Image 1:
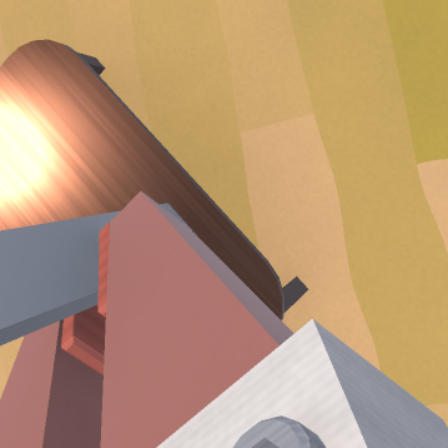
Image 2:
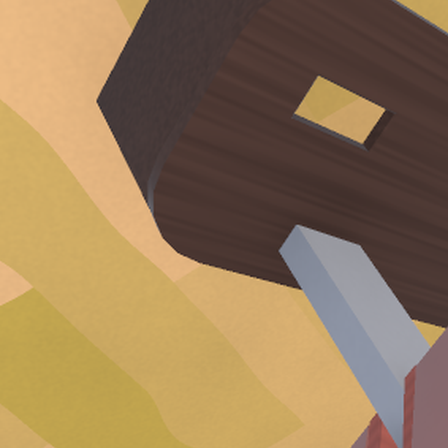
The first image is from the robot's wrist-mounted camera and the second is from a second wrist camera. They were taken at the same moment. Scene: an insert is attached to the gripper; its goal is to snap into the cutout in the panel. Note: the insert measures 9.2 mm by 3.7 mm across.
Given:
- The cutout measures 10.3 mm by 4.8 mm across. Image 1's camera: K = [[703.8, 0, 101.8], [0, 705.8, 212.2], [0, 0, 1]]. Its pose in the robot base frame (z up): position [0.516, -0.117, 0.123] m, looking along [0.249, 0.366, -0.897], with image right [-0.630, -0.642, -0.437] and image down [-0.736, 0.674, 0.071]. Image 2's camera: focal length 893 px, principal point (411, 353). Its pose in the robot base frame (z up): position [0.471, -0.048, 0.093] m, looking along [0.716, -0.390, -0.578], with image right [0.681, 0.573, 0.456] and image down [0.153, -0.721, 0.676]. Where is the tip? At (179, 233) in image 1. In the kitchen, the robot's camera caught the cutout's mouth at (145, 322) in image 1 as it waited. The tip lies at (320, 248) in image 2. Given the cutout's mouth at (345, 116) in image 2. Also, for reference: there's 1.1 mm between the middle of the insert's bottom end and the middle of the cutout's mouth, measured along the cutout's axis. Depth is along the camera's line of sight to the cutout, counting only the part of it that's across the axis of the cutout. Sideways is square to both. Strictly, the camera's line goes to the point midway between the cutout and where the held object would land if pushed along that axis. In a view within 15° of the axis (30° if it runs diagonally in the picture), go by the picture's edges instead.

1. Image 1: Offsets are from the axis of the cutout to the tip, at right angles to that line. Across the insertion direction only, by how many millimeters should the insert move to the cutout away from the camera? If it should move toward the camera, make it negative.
+11.5 mm
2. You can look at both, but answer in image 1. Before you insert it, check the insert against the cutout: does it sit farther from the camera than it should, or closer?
Closer
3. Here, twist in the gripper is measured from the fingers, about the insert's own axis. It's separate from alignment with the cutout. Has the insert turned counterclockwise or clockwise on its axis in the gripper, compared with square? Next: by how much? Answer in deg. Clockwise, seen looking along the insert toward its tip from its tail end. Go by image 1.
0°
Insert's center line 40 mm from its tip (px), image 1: (43, 273)
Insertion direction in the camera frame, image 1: [0.44, -0.07, 0.90]
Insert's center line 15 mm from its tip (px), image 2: (379, 339)
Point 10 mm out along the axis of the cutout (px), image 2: (390, 173)
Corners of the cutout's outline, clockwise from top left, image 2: (319, 76), (395, 114), (369, 152), (292, 119)
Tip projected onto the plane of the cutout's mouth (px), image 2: (316, 241)
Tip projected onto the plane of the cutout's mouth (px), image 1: (182, 233)
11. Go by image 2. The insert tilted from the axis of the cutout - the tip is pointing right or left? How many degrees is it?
0°
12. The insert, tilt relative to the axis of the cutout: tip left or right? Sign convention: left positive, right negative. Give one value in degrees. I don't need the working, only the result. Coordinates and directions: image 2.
0
